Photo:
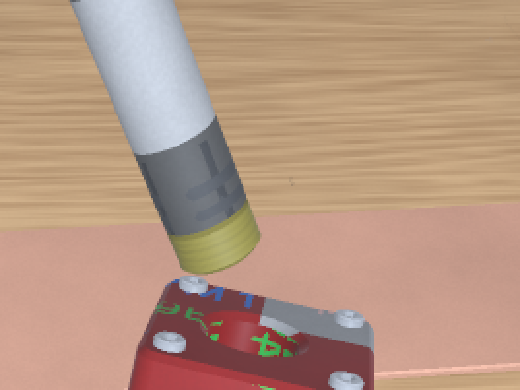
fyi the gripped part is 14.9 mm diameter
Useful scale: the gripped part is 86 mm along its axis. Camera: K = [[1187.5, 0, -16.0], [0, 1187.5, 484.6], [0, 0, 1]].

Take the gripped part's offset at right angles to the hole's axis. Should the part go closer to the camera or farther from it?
Farther
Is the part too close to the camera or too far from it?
Too close
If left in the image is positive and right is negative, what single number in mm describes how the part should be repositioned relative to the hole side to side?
-9 mm
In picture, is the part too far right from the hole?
No
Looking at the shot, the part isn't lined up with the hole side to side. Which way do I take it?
Right
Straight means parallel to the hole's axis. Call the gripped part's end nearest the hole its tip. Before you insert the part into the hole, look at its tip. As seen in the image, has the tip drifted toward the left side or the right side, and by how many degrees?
The right side, 31 degrees
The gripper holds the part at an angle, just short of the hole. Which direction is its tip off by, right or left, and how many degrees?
Right, 31 degrees
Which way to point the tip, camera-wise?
Toward the camera.
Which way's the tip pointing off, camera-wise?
Away from the camera.
